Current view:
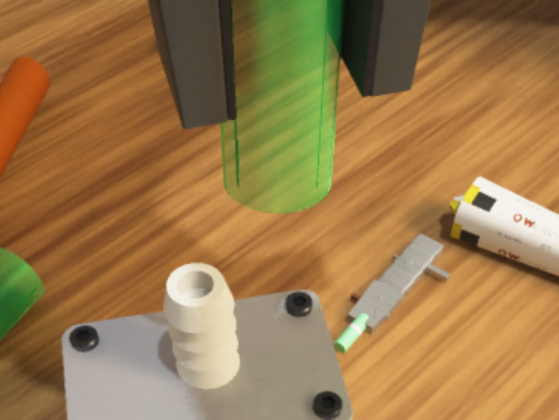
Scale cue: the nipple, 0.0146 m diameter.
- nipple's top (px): [195, 284]
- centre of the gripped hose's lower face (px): [277, 182]
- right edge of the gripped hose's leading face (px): [330, 180]
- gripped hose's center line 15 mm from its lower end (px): [278, 101]
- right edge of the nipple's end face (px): [224, 282]
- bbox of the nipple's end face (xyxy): [166, 263, 224, 306]
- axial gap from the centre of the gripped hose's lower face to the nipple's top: 15.8 mm
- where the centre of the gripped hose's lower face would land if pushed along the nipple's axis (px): [277, 245]
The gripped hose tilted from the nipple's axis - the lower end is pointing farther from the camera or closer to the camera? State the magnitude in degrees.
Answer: 8.0° closer
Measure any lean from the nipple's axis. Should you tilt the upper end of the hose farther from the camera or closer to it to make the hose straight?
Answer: closer
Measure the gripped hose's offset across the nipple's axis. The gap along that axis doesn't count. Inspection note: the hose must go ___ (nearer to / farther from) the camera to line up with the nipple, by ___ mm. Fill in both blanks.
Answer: Nearer to, 8.9 mm
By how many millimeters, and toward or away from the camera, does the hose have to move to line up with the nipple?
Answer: 8.9 mm toward the camera.
